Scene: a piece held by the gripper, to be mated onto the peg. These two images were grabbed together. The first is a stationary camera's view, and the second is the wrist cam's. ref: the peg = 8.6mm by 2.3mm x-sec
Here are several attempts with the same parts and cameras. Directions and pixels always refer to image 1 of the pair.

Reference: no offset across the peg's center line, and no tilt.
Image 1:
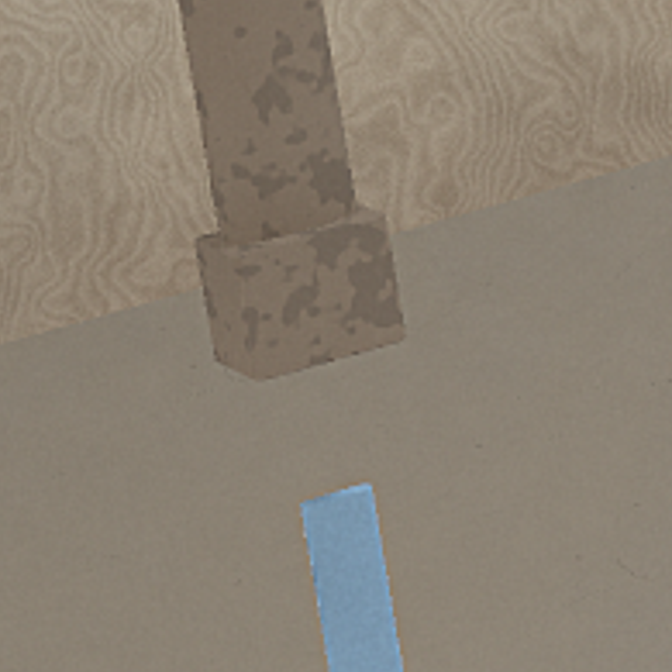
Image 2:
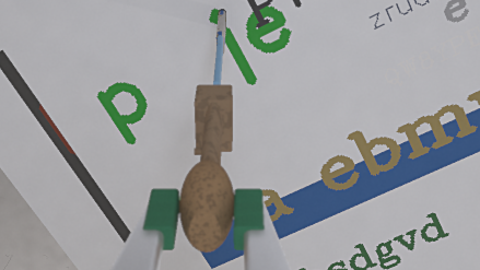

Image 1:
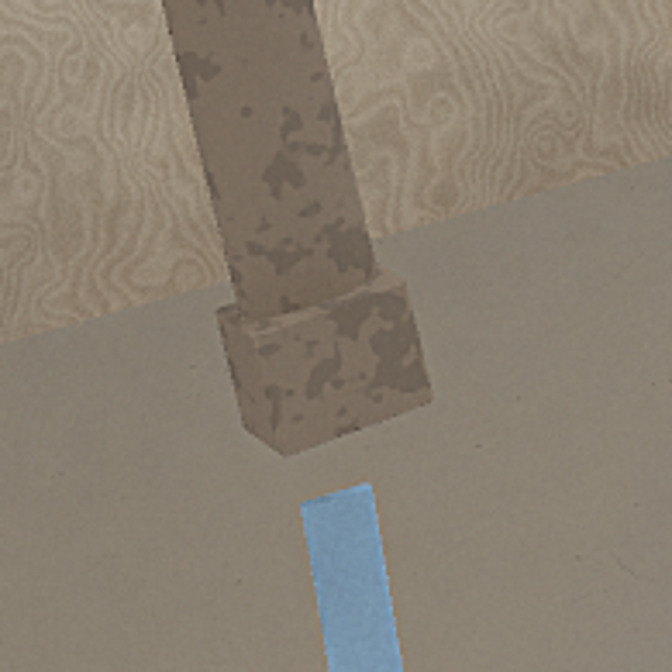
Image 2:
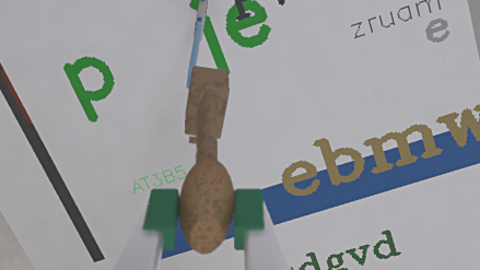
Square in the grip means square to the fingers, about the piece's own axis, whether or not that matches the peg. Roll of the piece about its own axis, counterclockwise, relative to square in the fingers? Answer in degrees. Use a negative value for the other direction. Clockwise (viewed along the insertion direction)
-10

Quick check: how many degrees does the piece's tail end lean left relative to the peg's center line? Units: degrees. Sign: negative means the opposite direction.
4

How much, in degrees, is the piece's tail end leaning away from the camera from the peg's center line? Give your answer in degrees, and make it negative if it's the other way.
-5

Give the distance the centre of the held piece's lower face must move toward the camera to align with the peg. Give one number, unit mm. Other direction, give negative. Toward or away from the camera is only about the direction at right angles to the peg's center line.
-6.0

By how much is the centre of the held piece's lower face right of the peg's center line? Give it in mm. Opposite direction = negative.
1.8
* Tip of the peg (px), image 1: (336, 495)
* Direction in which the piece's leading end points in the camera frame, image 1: [0.23, 0.91, 0.34]
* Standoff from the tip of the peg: 10.9 mm

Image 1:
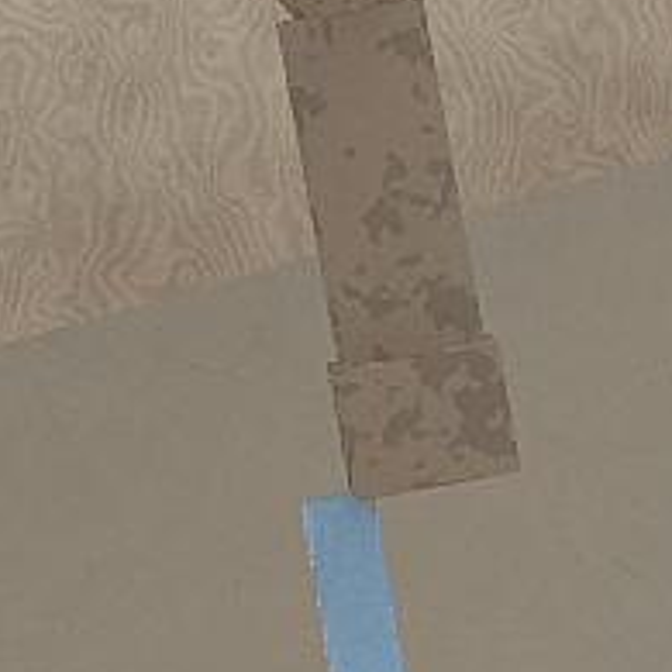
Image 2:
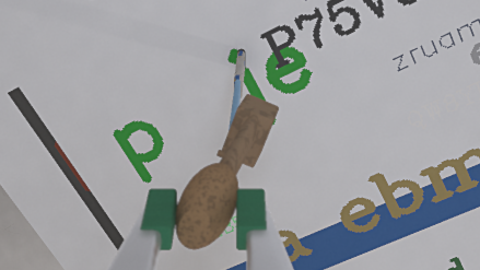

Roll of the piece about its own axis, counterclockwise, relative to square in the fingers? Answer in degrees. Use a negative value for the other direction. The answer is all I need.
-20

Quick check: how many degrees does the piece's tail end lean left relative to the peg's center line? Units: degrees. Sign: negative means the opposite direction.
1

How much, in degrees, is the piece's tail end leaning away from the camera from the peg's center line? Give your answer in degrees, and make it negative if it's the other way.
10

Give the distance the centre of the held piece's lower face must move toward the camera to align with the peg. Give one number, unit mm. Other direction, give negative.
-4.4

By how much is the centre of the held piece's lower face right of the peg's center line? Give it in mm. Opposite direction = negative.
11.1
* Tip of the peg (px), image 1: (336, 495)
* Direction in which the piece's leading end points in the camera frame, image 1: [0.18, 0.98, 0.09]
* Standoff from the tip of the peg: 1.2 mm

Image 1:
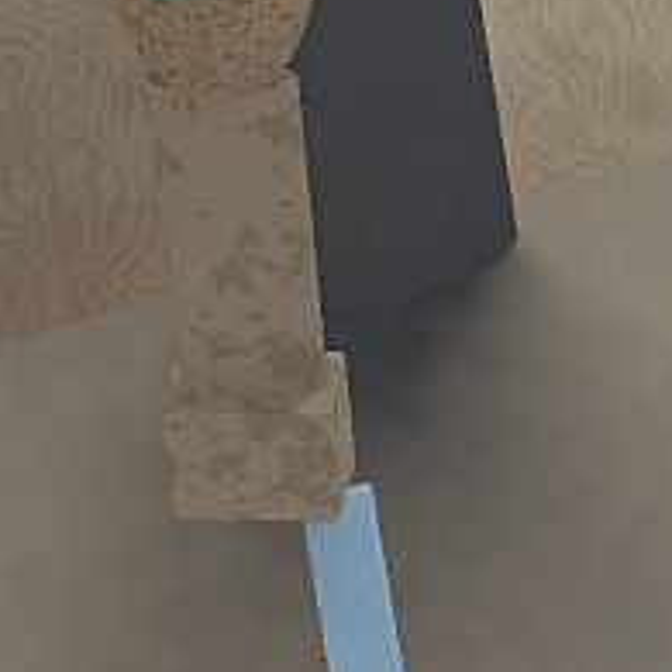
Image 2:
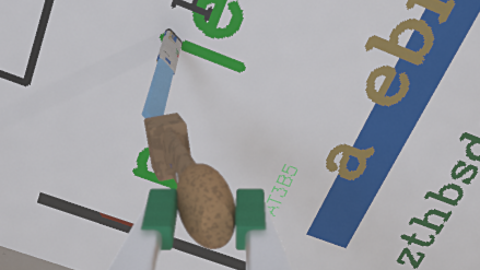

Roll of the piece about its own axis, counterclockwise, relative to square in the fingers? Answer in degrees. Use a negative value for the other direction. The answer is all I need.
7

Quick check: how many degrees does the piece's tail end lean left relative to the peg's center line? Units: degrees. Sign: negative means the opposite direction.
-3

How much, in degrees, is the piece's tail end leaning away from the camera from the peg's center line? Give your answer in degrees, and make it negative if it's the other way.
-17

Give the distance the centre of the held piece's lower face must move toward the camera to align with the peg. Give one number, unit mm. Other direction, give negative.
-2.3

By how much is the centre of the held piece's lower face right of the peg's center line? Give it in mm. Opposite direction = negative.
-7.6
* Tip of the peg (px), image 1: (336, 495)
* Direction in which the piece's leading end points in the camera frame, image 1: [0.09, 0.84, 0.54]
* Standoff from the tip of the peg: 2.8 mm

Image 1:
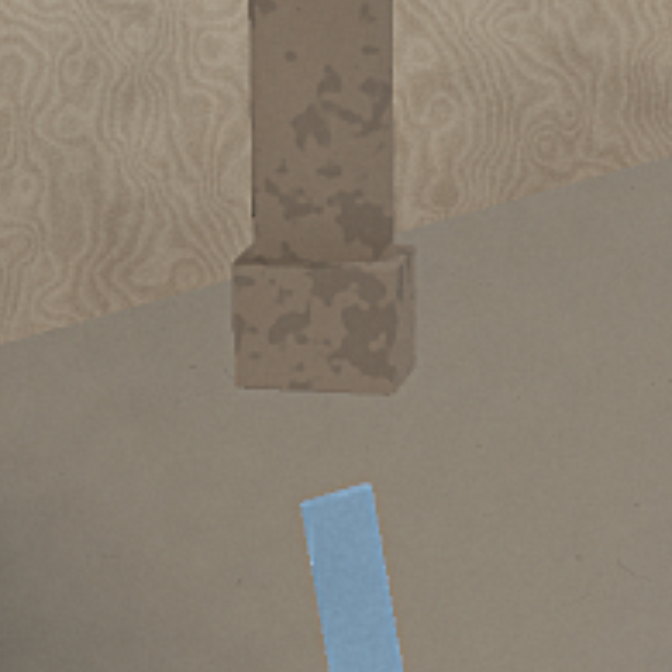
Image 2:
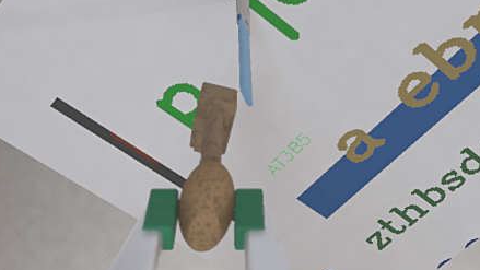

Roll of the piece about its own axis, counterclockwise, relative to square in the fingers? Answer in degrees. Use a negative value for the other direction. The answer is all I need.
-14

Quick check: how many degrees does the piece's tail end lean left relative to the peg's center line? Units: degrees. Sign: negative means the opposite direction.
-9

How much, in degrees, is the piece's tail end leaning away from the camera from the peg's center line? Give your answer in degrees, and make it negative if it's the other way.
1

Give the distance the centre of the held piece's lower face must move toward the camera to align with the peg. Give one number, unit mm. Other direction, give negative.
11.2

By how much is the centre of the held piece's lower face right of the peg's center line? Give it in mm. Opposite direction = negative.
1.1
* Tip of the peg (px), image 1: (336, 495)
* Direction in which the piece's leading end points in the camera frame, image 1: [0.02, 0.97, 0.25]
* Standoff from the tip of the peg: 10.3 mm
